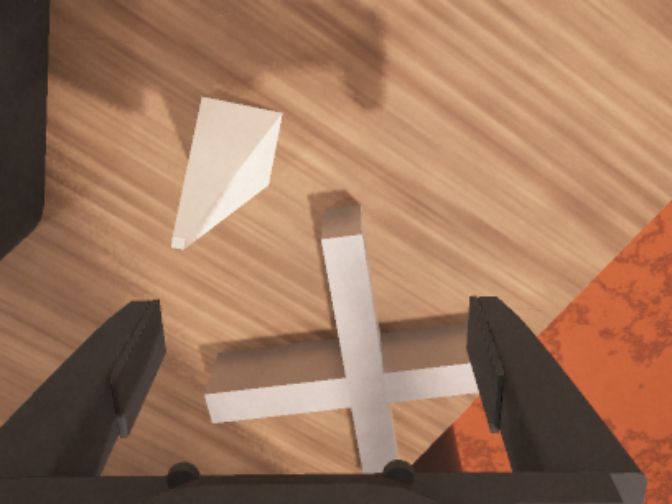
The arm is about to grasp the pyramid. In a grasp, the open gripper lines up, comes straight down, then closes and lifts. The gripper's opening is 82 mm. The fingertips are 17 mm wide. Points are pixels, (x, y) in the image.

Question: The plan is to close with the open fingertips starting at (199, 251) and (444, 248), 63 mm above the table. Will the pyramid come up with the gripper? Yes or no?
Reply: No
